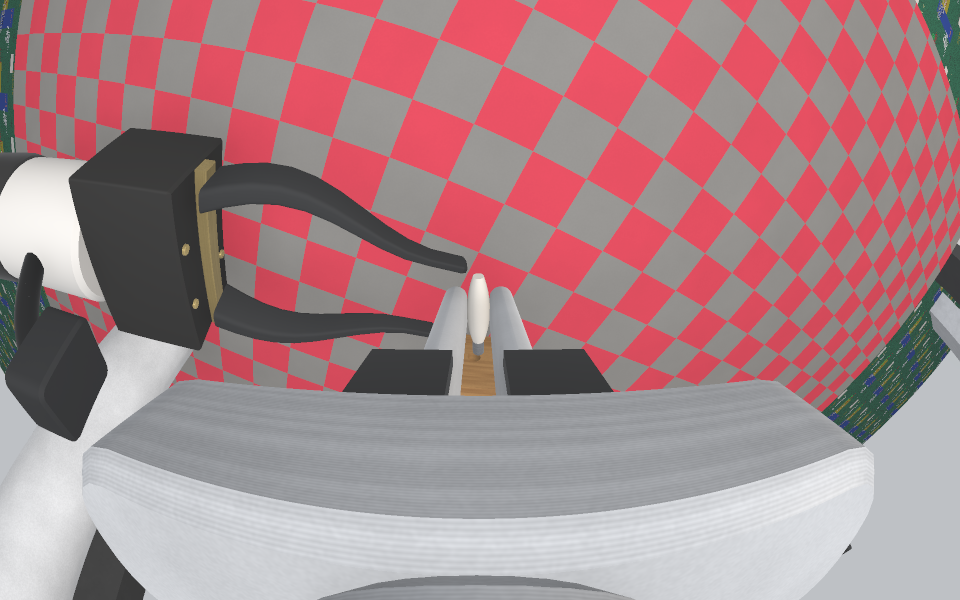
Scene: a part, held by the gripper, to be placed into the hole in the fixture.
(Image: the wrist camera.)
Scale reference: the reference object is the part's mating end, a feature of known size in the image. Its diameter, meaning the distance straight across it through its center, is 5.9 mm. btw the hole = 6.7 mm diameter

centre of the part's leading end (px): (478, 351)
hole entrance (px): (473, 356)
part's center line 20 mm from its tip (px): (478, 322)
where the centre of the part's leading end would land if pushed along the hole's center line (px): (478, 353)
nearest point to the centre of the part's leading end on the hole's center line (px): (474, 355)
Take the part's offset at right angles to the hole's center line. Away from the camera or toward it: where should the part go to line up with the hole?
Toward it
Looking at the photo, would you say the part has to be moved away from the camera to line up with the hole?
No
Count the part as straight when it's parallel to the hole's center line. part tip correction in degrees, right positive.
-7
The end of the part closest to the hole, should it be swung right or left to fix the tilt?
It should be swung left.
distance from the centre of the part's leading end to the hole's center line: 3.8 mm
